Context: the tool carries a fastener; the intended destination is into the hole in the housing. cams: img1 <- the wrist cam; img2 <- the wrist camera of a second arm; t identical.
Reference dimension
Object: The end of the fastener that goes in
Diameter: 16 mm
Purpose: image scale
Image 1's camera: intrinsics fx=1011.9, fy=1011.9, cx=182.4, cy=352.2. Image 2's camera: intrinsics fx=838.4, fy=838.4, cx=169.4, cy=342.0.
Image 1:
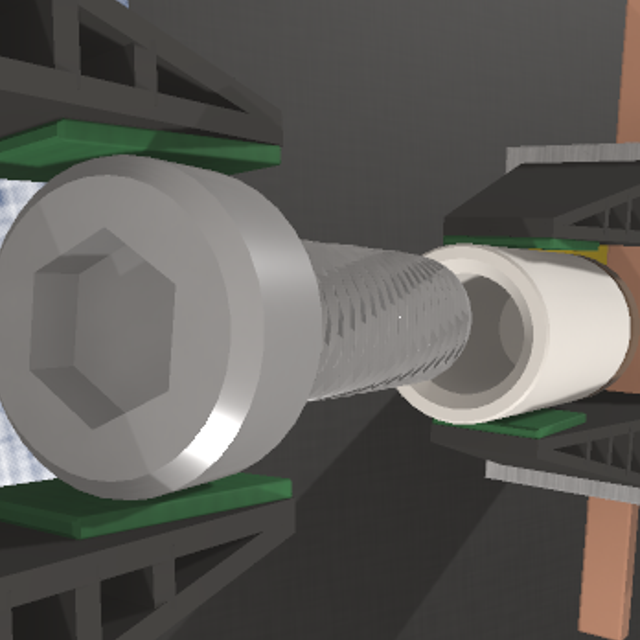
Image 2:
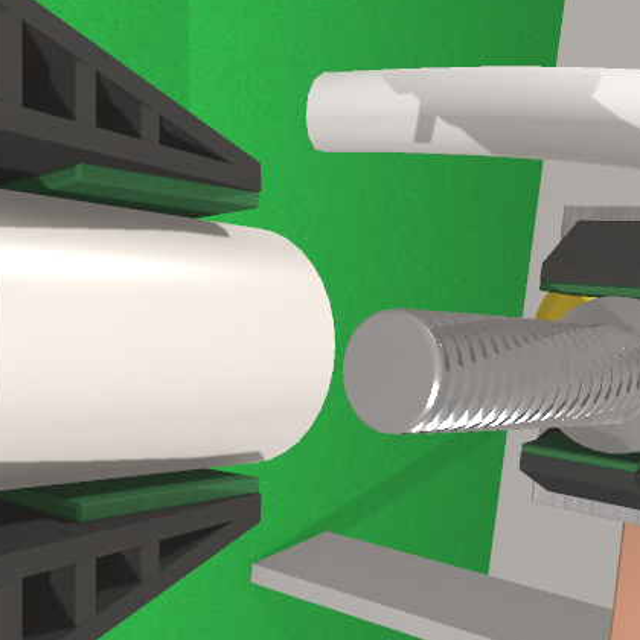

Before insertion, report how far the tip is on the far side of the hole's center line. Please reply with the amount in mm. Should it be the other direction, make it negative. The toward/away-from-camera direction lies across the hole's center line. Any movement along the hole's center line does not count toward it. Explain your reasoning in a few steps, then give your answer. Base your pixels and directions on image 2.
Image 2: tip at x=386, y=371, hole at x=244, y=345
Image 1: tip at x=410, y=318, hole at x=458, y=334
Let g be the gap along the axis, d the offset away from image 2's camera, and s the offset downward in image 2
s ≈ 2.9 mm
In image 2 it looks 17.5 mm out along the axis: 0.7 g - 0.71 d + 0.02 s = 17.5
In image 1 it looks 5.5 mm out along the axis: 0.41 g + 0.9 d - 0.14 s = 5.5
Solving: g = 21.6 mm, d = -3.3 mm
Answer: -3.3
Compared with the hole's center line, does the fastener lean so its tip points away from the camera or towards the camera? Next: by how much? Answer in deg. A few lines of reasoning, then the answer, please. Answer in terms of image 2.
Tip at x=386, y=371
50 mm back along its center line: x=604, y=374
If it were straight, that would be at x=569, y=369
The difference has a component of 36.0 px towards the camera
At about 6.45 px/mm, that's 36.0 / 6.45 = 5.6 mm
Its tail end leans asin(5.6 / 50) = 6° that way, so its tip points away from the camera
Answer: 6° away
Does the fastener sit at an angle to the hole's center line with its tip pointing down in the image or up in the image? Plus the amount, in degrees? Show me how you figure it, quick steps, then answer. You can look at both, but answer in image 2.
Tip at x=386, y=371
50 mm back along its center line: x=604, y=374
If it were straight, that would be at x=569, y=369
The difference has a component of 3.8 px down in the image
At about 6.28 px/mm, that's 3.8 / 6.28 = 0.6 mm
Its tail end leans asin(0.6 / 50) = 1° that way, so its tip points up in the image
Answer: 1° up
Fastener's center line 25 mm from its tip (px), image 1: x=322, y=321
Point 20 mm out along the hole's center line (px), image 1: x=391, y=338
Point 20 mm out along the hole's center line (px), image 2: x=356, y=347
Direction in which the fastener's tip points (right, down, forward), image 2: [-0.83, -0.03, -0.56]
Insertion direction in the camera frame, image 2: [-0.76, -0.02, -0.65]
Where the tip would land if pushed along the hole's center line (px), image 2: x=265, y=372
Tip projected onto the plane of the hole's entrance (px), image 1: x=481, y=315
